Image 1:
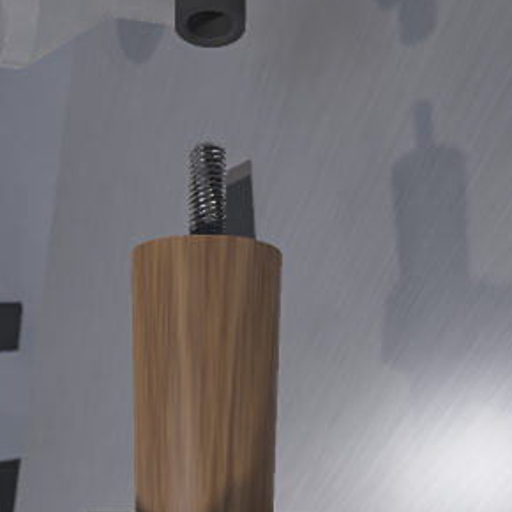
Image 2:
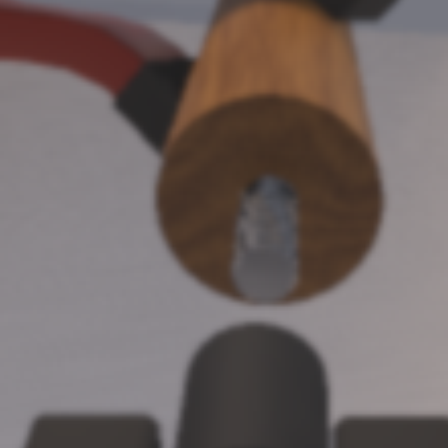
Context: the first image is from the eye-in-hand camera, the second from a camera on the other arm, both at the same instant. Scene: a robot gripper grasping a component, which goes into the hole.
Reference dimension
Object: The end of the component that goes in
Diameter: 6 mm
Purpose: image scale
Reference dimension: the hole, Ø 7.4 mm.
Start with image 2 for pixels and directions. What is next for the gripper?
It's lined up and straight, so guide it straight in.
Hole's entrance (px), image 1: (210, 27)
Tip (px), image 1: (208, 149)
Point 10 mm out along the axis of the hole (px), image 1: (209, 88)
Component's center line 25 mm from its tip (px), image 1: (206, 307)
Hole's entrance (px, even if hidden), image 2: (256, 386)
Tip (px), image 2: (264, 275)
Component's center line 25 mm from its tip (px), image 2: (271, 173)
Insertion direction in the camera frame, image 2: [-0.02, 0.34, -0.94]
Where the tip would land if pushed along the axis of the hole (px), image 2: (256, 386)
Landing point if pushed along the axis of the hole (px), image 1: (210, 27)
